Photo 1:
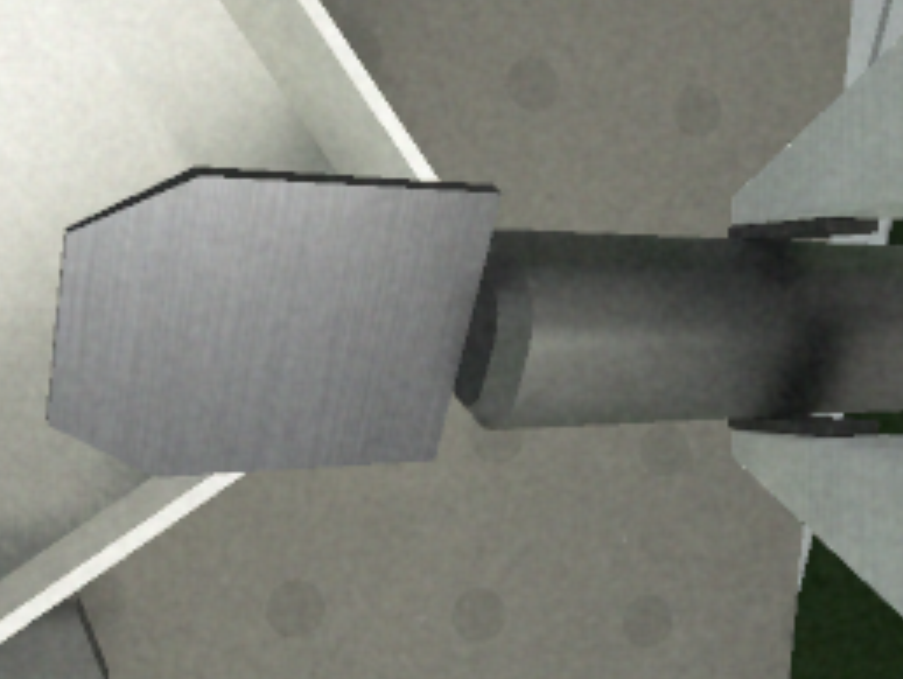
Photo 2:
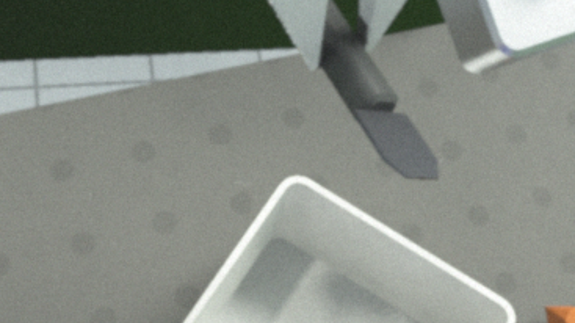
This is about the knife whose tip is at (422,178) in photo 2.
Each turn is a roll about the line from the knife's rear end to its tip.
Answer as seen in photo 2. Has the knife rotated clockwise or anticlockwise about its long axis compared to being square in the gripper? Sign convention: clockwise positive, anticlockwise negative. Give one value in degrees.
30
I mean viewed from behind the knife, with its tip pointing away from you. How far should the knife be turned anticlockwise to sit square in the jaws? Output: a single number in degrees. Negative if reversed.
-30
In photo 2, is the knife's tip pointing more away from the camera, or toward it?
toward
